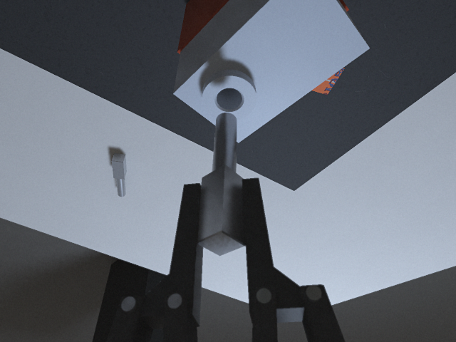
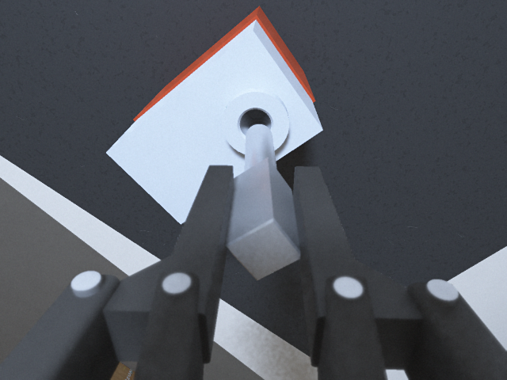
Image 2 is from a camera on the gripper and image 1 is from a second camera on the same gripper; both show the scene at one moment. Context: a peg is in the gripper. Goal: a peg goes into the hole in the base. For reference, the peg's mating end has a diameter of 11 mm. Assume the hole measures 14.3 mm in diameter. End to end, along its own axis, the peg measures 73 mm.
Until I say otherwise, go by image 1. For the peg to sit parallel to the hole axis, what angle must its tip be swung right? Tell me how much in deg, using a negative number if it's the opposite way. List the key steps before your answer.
Tip at (226, 119)
50 mm back along its center line: (223, 195)
If it were straight, that would be at (227, 195)
The difference has a component of 4.6 px left
At about 2.37 px/mm, that's 4.6 / 2.37 = 1.9 mm
Its back end leans asin(1.9 / 50) = 2° that way, so its tip points right
Answer: -2
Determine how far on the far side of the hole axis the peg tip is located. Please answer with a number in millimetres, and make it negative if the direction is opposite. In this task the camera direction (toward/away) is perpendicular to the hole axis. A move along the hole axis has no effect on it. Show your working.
Image 1: tip at (226, 119), hole at (229, 100)
Image 2: tip at (258, 136), hole at (255, 125)
Let g be the gap along the axis, d the offset away from image 1's camera, and s the offset to the right in image 1
s ≈ -1.7 mm
In image 1 it looks 10.0 mm out along the axis: 0.58 g + 0.81 d + 0.01 s = 10.0
In image 2 it looks 4.2 mm out along the axis: 0.34 g - 0.94 d - 0.03 s = 4.2
Solving: g = 15.6 mm, d = 1.2 mm
Answer: +1.2
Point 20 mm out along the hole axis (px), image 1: (229, 123)
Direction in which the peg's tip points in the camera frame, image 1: [0.03, -0.75, 0.67]
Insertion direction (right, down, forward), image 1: [-0.01, -0.74, 0.67]
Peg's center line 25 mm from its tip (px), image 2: (260, 162)
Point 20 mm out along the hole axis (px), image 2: (254, 142)
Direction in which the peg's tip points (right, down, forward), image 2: [-0.01, -0.50, 0.86]
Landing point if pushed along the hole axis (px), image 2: (259, 123)
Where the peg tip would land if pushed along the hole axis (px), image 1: (226, 102)
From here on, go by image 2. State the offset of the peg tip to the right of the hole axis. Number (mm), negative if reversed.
+1.8
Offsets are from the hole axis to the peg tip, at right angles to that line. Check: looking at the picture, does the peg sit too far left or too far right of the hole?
Too far right
